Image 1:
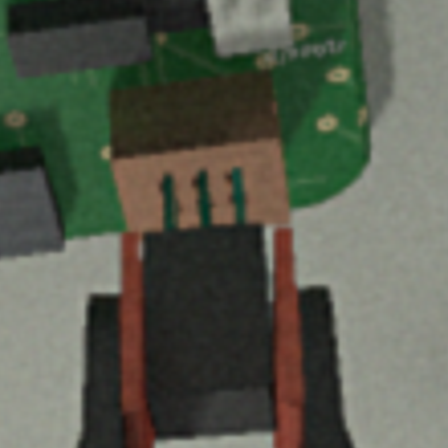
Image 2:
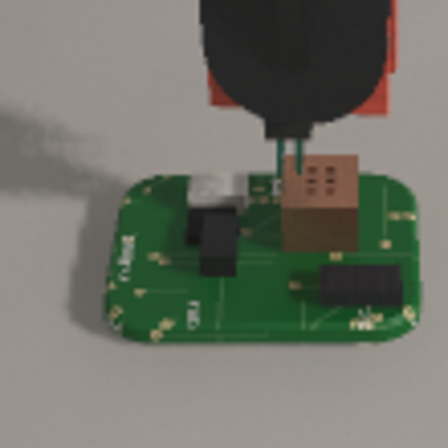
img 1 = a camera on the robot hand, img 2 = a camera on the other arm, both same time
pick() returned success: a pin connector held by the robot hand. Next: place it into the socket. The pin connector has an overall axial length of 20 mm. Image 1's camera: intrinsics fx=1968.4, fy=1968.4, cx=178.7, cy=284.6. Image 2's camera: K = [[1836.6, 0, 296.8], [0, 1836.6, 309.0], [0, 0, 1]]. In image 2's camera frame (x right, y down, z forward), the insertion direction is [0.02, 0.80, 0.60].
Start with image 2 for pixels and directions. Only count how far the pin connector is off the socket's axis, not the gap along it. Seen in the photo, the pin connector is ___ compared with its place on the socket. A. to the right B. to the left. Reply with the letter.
B

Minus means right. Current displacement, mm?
3.9 mm

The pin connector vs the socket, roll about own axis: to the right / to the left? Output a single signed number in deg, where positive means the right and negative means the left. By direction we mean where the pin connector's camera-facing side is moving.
-1

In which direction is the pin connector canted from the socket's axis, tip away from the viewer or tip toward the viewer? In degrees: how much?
2° away

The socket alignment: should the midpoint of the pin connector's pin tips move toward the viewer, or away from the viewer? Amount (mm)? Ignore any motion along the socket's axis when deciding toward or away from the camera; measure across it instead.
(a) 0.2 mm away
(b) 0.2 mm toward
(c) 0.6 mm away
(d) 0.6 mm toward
d

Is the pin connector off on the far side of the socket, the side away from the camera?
Yes

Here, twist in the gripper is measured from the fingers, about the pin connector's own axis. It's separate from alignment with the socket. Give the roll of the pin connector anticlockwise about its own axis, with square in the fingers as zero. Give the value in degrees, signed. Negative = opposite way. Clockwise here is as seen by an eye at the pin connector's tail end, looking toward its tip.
5
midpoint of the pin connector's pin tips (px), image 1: [204, 184]
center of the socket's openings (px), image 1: [203, 193]
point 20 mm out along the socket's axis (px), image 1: [220, 410]
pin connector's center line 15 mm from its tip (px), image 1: [210, 350]
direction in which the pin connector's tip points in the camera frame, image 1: [-0.02, -0.80, 0.60]
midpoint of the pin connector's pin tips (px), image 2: [290, 162]
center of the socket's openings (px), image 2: [320, 180]
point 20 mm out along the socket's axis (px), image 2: [318, 46]
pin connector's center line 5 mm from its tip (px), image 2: [289, 130]
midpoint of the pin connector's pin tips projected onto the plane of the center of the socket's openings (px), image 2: [291, 178]
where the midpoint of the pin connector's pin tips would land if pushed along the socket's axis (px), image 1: [202, 158]

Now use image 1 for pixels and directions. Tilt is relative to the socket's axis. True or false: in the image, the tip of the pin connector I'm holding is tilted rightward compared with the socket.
True
